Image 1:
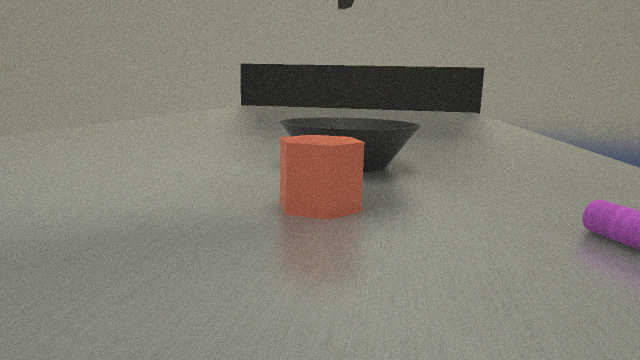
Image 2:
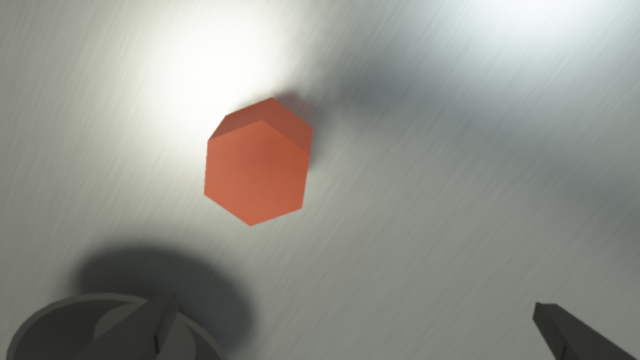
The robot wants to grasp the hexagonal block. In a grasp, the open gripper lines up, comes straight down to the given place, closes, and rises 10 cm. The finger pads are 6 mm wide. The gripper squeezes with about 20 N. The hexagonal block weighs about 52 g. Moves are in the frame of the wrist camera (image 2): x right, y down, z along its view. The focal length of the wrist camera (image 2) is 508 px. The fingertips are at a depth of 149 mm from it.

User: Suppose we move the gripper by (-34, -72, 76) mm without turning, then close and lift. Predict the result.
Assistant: It slips out as the fingers close.
